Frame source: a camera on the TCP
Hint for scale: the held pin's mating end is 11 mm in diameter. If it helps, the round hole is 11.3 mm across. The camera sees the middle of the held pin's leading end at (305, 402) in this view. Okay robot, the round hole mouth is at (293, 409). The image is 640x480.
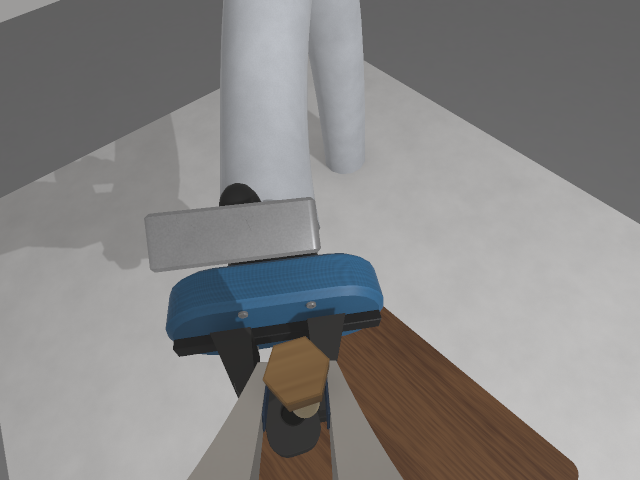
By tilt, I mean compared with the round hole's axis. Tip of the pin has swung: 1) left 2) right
2
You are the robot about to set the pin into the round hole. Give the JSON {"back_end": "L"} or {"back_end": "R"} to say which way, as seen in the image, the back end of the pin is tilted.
{"back_end": "L"}
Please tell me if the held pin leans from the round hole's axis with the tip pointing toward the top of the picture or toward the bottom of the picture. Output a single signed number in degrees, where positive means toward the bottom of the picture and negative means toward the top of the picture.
+0.1
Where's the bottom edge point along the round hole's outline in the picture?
(292, 424)
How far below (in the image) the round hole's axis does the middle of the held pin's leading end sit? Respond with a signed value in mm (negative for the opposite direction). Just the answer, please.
+0.4
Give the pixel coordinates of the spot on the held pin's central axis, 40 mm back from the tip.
(298, 376)
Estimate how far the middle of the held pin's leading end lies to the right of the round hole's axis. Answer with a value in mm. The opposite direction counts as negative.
+5.1
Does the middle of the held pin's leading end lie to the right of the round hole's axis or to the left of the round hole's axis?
Right
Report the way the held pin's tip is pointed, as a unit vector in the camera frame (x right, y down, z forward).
[0.01, 0.57, 0.82]
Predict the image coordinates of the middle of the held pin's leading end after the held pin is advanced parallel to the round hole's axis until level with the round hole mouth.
(305, 411)
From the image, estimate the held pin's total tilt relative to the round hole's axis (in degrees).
2.9°
